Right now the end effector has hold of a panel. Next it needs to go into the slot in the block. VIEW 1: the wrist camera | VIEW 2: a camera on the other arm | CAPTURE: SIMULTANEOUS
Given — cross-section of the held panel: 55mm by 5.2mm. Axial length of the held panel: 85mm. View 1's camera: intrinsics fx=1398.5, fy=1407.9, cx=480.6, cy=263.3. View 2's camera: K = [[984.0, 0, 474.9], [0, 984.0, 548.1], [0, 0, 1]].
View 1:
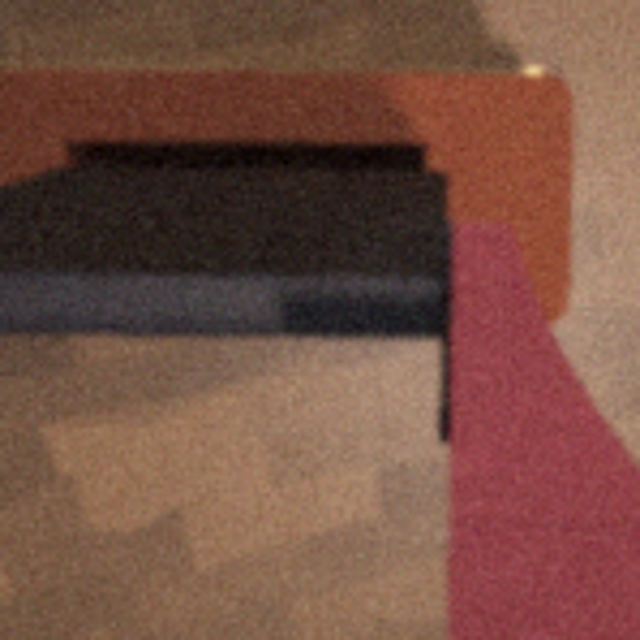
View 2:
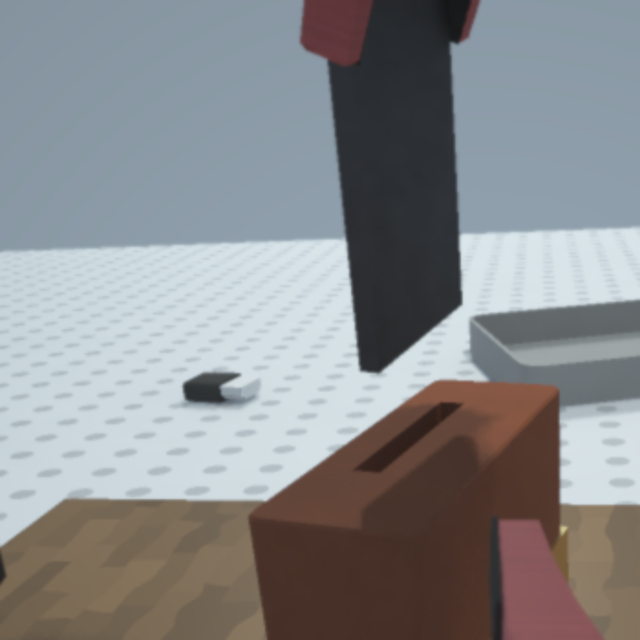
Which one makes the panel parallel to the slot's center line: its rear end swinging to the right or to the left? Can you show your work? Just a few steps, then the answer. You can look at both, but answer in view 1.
Tip at (254, 186)
50 mm back along its center line: (185, 240)
If it were straight, that would be at (225, 224)
The difference has a component of 40.2 px to the left
At about 9.54 px/mm, that's 40.2 / 9.54 = 4.2 mm
Its rear end leans asin(4.2 / 50) = 5° that way, so its tip points to the right
Answer: right

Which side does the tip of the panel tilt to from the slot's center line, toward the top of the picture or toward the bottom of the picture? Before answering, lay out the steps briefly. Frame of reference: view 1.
Tip at (254, 186)
50 mm back along its center line: (185, 240)
If it were straight, that would be at (225, 224)
The difference has a component of 15.9 px toward the bottom of the picture
At about 9.42 px/mm, that's 15.9 / 9.42 = 1.7 mm
Its rear end leans asin(1.7 / 50) = 2° that way, so its tip points toward the top of the picture
Answer: up

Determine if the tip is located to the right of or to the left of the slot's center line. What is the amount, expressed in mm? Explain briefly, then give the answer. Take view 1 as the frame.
Tip at (254, 186), slot at (248, 164)
Gap along the axis ≈ 25.3 mm
Pushed straight in, it lands at (263, 174)
Its miss has a component of 15.0 px to the right
Scale that way ≈ 6.35 px/mm
Offset = 15.0 / 6.35 = 2.4 mm
Answer: 2.4 mm right

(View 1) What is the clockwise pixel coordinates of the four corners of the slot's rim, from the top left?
(63, 139), (428, 142), (428, 188), (64, 187)

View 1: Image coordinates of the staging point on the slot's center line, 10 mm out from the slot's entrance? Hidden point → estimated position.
(244, 168)

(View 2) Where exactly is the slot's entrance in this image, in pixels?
(413, 433)

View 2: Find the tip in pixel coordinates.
(415, 335)

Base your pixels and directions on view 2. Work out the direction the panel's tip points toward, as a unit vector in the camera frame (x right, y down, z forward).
[0.04, 0.86, 0.50]

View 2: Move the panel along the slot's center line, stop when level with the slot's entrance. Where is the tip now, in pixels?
(422, 431)
